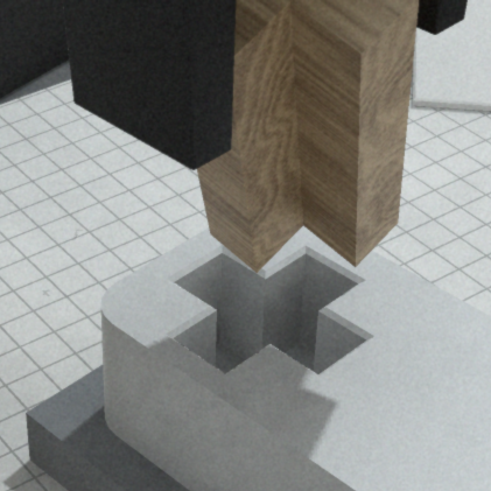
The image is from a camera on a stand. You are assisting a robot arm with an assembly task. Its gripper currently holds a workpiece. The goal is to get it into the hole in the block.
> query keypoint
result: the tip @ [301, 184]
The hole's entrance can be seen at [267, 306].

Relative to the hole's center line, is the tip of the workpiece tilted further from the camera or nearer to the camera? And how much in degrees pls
Further, 30°

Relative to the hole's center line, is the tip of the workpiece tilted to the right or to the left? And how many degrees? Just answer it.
Right, 3°

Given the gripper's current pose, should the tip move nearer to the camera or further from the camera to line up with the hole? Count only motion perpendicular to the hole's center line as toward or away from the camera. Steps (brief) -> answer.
Tip at [301, 184], hole at [267, 306]
Gap along the axis ≈ 31.3 mm
Pushed straight in, it lands at [291, 319]
Its miss has a component of 11.4 px nearer to the camera
Scale that way ≈ 3.32 px/mm
Offset = 11.4 / 3.32 = 3.4 mm
So: Further
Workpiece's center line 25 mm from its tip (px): [297, 119]
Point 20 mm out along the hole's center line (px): [272, 223]
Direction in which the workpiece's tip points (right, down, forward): [0.14, 0.36, 0.92]
